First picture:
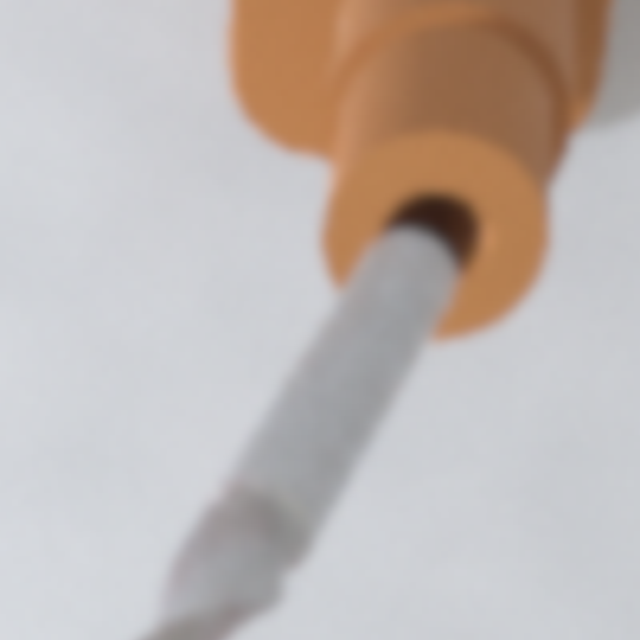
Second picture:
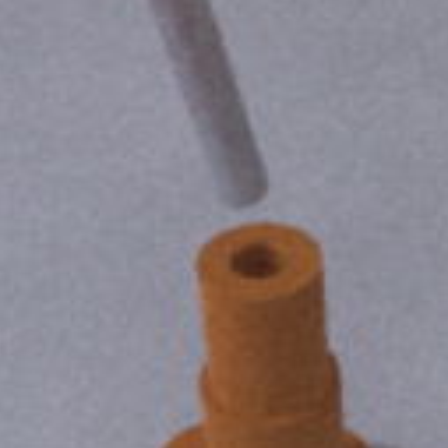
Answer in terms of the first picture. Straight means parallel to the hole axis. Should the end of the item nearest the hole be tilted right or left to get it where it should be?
left

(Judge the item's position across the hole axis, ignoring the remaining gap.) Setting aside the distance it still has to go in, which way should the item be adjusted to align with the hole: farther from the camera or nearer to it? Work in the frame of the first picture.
Farther

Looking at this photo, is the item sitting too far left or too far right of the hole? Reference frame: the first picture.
It's sitting too far left.

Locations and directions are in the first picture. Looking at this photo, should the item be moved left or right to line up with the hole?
It should be moved right.
